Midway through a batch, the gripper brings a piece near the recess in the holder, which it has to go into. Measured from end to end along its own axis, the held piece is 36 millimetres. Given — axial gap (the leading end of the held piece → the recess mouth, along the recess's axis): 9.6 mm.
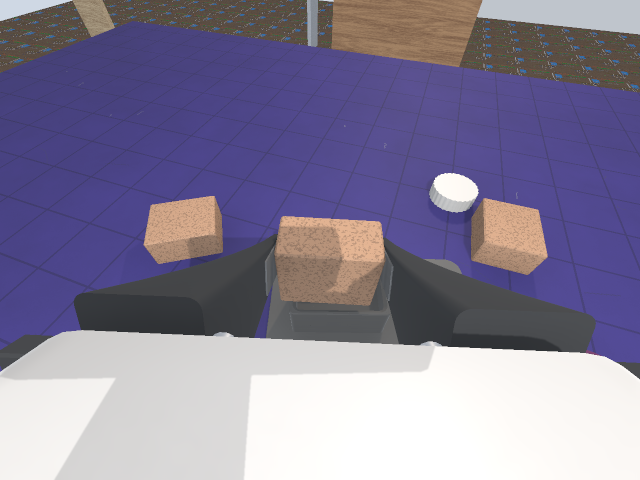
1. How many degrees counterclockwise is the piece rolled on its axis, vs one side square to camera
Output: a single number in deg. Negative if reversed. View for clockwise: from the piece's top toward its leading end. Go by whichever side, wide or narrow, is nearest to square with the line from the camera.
+2.7

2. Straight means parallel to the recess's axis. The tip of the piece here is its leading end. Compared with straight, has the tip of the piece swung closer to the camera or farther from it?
closer

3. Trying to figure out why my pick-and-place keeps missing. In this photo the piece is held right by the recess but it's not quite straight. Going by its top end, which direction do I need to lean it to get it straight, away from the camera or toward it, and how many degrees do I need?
Toward the camera, 1.7°

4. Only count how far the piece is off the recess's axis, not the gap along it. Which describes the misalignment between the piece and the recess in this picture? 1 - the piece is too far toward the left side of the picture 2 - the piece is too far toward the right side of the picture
1

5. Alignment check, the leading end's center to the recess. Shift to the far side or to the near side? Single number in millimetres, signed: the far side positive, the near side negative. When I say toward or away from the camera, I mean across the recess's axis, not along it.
+4
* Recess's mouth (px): (339, 287)
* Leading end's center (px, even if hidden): (326, 284)
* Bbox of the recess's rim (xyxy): [295, 267, 384, 309]
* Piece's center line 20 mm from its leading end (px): (328, 260)
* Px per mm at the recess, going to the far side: 1.6
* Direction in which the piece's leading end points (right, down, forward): [-0.03, 0.65, 0.76]
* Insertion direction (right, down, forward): [-0.01, 0.63, 0.78]
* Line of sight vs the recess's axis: 29.6 degrees
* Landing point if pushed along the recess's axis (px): (325, 293)
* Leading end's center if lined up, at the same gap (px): (340, 278)
